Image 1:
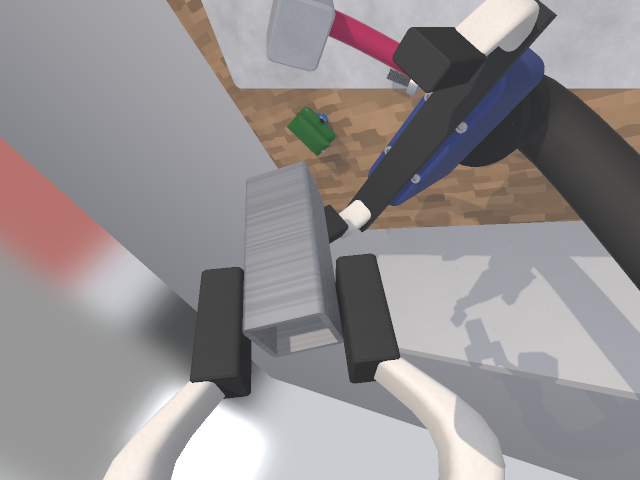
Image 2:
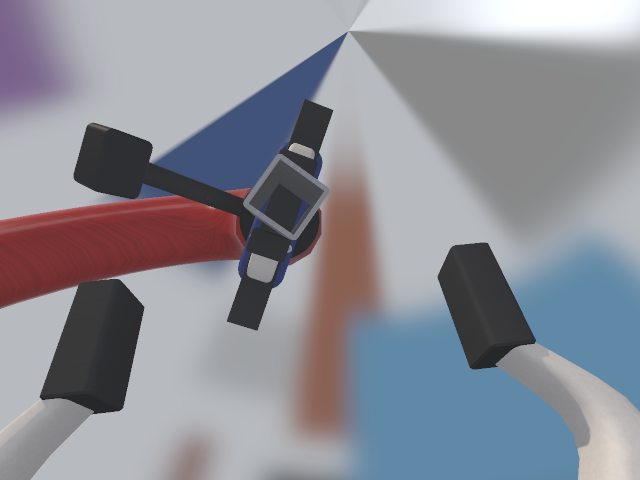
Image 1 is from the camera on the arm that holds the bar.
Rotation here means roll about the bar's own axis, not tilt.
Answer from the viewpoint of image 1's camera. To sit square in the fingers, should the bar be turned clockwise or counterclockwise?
Clockwise

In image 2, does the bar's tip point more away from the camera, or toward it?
Toward

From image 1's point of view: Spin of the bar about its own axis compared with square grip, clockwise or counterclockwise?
Counterclockwise
